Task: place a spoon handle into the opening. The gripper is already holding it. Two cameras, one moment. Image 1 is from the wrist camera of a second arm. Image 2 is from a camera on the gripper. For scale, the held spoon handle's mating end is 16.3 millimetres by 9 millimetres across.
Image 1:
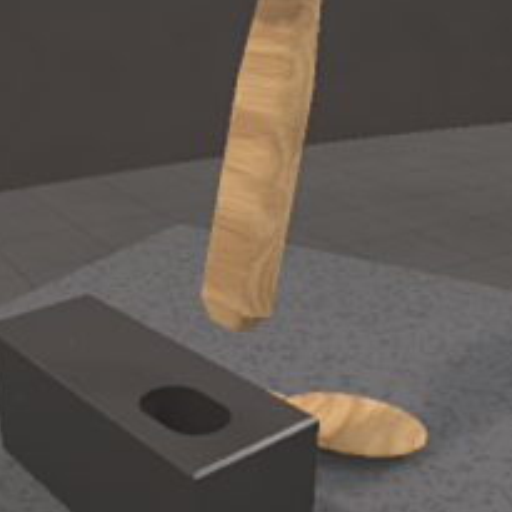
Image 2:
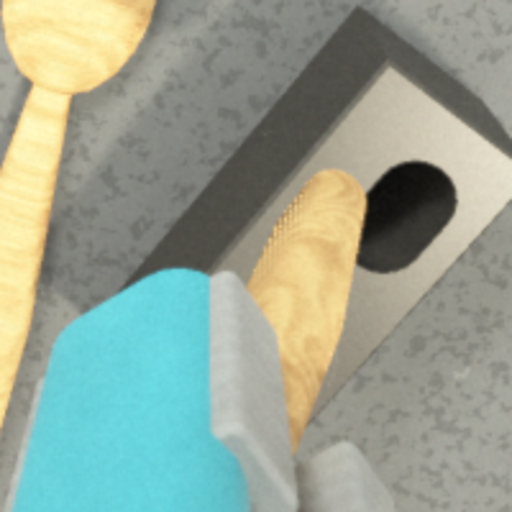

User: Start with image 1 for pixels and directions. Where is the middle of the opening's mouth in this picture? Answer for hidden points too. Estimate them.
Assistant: (184, 409)
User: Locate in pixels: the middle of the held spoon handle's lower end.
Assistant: (231, 323)
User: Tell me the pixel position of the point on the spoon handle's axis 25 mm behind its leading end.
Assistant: (253, 201)
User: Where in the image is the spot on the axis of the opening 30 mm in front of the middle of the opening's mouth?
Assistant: (180, 263)
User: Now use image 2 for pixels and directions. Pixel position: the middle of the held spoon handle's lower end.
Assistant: (321, 212)
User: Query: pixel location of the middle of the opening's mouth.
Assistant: (399, 217)
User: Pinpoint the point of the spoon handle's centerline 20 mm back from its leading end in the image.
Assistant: (306, 255)
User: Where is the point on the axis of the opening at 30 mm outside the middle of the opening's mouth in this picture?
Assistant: (437, 314)
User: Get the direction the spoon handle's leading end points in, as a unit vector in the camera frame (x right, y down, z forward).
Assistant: [0.22, -0.06, 0.97]
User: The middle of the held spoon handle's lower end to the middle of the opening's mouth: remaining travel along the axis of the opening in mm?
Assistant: 12.6 mm
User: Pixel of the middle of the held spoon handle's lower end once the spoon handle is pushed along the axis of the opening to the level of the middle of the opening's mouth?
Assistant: (313, 178)
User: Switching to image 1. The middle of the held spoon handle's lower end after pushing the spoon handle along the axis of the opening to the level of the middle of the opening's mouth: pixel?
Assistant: (231, 379)
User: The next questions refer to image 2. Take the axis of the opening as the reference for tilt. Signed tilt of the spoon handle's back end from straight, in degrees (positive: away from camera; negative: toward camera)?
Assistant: -11°
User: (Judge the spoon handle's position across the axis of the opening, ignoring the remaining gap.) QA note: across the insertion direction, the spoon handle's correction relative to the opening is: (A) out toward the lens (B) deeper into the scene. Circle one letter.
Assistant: B
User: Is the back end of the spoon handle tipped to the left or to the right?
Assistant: left
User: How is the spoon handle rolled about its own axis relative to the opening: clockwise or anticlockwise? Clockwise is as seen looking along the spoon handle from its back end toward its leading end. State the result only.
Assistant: anticlockwise
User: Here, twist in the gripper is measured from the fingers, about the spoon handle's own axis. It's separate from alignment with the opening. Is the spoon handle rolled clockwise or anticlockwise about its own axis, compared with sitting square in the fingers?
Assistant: anticlockwise
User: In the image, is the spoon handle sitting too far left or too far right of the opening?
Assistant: Left
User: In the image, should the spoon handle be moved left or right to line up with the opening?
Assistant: Right
